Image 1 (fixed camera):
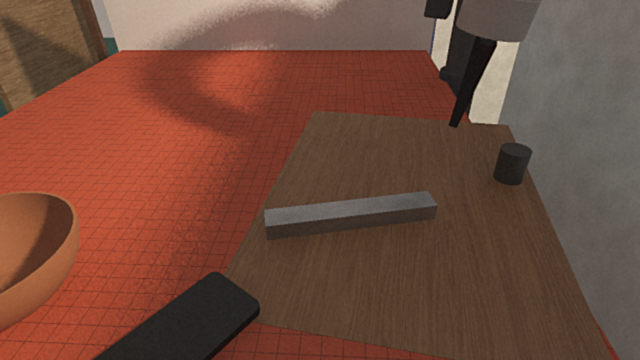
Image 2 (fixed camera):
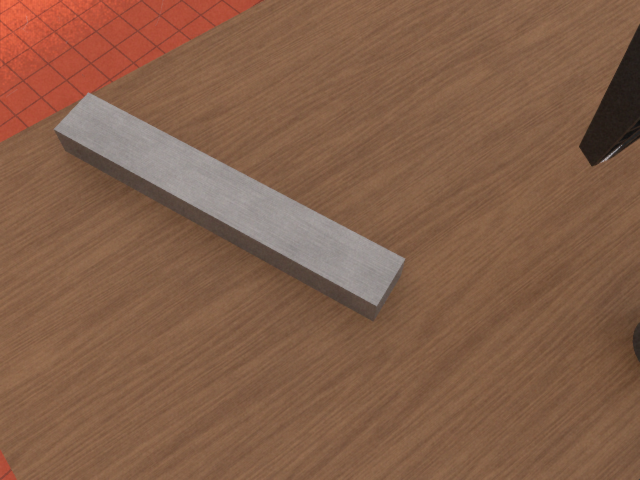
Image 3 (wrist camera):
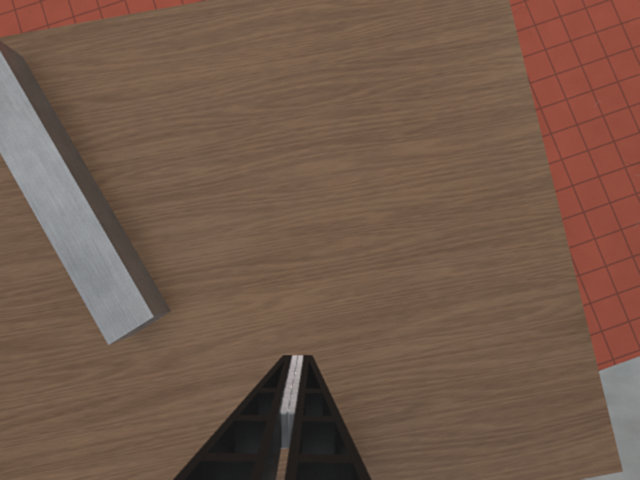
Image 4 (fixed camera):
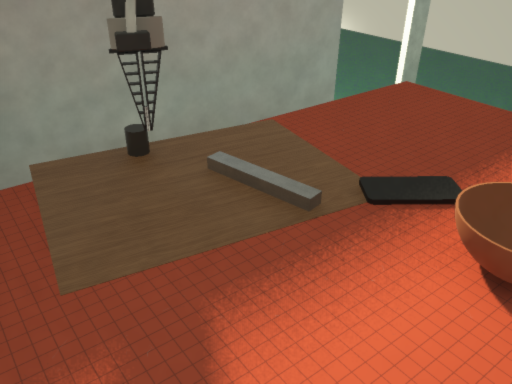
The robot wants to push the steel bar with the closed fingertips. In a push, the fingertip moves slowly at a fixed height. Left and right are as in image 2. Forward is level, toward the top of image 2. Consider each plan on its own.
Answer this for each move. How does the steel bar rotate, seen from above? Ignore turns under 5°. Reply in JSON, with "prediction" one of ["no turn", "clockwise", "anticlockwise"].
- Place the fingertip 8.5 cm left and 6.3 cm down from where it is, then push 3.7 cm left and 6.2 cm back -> {"prediction": "clockwise"}
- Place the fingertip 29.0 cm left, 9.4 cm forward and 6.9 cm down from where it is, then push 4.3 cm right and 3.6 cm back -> {"prediction": "no turn"}
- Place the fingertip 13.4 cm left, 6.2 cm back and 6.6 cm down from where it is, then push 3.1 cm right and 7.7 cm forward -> {"prediction": "anticlockwise"}
